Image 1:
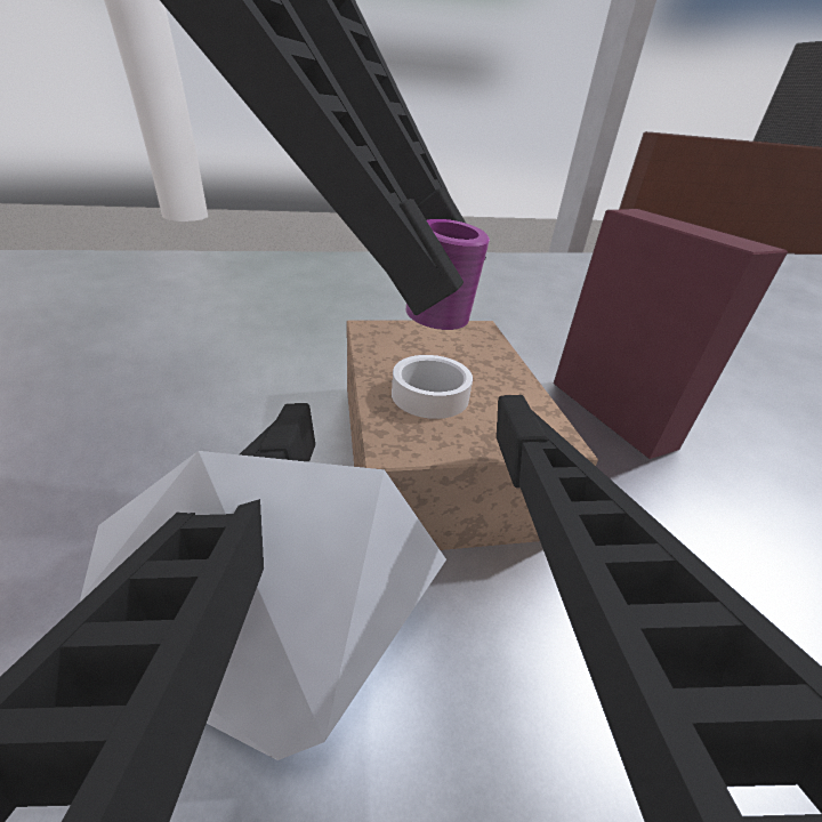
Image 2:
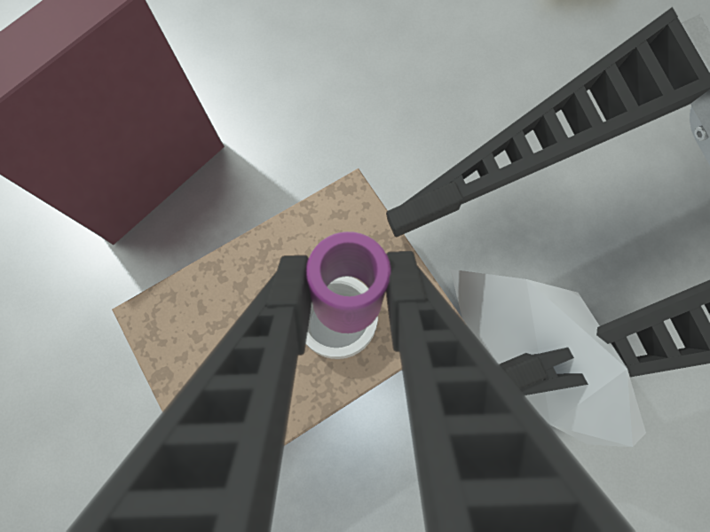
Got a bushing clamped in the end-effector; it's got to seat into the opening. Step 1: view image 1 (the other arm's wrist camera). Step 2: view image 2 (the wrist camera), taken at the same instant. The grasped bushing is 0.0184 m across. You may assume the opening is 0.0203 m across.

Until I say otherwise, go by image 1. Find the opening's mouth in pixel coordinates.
(432, 373)
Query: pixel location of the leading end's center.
(437, 313)
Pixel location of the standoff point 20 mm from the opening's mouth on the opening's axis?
(440, 314)
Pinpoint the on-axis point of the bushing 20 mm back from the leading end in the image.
(451, 243)
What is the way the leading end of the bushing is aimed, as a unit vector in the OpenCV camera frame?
[-0.15, 0.77, 0.62]
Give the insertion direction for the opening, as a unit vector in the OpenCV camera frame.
[-0.08, 0.82, 0.57]
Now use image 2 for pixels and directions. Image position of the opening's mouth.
(336, 314)
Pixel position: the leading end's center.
(347, 299)
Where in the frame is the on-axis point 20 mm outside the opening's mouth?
(332, 302)
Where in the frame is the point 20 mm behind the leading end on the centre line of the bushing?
(348, 273)
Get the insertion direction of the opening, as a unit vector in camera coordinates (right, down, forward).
[0.01, 0.27, 0.96]
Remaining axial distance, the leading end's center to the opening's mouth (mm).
21.9 mm
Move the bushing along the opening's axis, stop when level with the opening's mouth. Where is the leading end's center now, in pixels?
(349, 313)
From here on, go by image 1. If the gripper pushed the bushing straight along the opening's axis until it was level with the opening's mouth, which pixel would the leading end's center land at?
(429, 379)
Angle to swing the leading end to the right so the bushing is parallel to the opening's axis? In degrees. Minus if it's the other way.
4.4
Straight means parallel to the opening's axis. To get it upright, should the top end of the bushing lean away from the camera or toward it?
away
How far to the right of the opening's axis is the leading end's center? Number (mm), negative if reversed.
-0.8
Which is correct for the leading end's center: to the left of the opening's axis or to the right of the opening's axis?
left
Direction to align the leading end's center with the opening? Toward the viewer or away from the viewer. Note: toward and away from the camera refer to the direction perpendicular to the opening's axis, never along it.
away
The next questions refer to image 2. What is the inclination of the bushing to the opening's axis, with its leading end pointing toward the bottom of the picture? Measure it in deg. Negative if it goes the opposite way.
5.3
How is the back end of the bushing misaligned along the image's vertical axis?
Tilted up
